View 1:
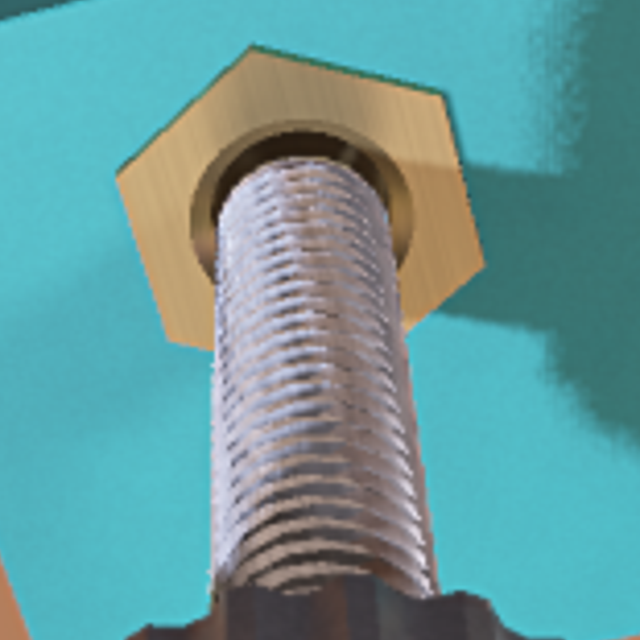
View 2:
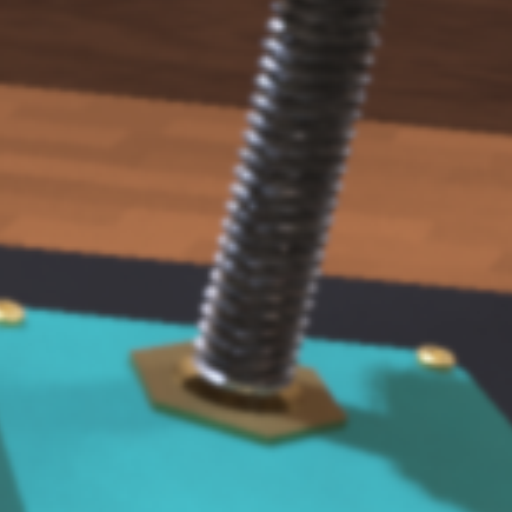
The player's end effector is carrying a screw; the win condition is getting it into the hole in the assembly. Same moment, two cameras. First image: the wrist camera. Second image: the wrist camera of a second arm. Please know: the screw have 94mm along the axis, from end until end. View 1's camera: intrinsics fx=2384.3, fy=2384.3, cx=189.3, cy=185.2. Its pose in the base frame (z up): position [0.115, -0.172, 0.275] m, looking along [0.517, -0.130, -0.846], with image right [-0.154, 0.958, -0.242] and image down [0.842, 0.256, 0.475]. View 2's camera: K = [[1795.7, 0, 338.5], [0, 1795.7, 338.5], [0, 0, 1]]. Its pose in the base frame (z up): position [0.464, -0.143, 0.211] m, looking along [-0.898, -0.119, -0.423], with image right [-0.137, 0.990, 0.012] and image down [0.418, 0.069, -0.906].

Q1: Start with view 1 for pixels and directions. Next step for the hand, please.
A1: It's lined up and straight, so push it straight in.
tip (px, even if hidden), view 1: (302, 232)
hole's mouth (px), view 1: (301, 222)
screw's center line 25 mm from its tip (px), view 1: (311, 371)
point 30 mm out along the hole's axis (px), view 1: (311, 391)
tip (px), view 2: (241, 373)
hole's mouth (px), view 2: (238, 384)
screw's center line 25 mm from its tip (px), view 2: (279, 217)
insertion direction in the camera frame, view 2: [-0.24, 0.91, 0.35]
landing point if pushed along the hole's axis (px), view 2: (239, 384)
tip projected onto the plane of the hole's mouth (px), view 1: (302, 223)
